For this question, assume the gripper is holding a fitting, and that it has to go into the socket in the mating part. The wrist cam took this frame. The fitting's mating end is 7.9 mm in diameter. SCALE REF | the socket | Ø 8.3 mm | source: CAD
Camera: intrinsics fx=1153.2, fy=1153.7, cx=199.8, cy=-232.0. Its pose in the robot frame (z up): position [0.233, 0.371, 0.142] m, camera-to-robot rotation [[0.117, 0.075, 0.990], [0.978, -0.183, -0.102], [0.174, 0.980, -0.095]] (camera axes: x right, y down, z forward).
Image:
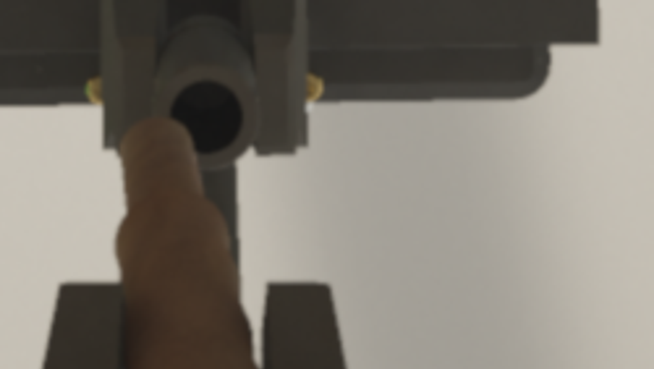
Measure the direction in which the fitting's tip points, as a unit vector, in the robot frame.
[0.94, -0.18, -0.28]
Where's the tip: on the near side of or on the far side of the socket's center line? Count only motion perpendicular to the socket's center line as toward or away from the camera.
Far side
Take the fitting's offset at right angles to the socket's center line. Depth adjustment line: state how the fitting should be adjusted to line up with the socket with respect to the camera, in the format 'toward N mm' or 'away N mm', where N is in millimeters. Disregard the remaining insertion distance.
toward 2.7 mm
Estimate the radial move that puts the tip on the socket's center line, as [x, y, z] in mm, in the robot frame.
[0.5, 5.8, -1.5]
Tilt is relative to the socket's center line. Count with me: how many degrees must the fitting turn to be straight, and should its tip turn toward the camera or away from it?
10 degrees, away from the camera.
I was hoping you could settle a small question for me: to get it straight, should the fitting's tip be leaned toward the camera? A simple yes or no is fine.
No
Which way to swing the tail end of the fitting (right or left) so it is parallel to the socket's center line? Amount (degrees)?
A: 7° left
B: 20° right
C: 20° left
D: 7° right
A
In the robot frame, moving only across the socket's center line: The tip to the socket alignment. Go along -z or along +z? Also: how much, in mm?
-z, 1.5 mm
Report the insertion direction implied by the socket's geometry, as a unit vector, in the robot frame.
[0.99, -0.11, -0.09]
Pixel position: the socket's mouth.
(206, 117)
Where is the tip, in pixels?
(156, 149)
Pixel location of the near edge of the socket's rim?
(207, 80)
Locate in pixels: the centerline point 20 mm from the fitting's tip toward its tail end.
(173, 256)
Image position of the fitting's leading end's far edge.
(153, 183)
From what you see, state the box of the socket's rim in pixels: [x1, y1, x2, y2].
[169, 80, 243, 153]
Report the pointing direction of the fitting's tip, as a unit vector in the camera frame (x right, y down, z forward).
[-0.12, -0.17, 0.98]
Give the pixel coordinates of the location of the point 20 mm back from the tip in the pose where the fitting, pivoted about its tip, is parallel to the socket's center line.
(148, 220)
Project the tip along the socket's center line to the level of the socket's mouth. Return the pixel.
(157, 139)
